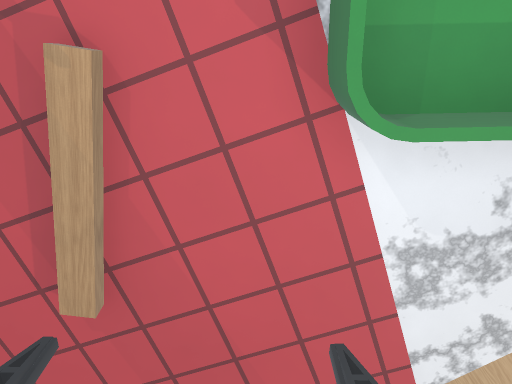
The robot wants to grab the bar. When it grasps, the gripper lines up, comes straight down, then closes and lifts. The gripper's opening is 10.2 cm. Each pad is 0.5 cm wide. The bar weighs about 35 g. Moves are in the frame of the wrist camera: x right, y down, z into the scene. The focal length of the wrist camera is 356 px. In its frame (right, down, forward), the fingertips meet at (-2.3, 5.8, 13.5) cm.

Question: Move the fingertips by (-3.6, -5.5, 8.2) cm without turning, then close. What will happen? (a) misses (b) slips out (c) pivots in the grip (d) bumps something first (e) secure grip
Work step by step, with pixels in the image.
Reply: Open fingertips: (74, 194) and (242, 199)
Their height above the table: 0.6 cm
Way in: a finger hits the bar at (66, 202).
Answer: d
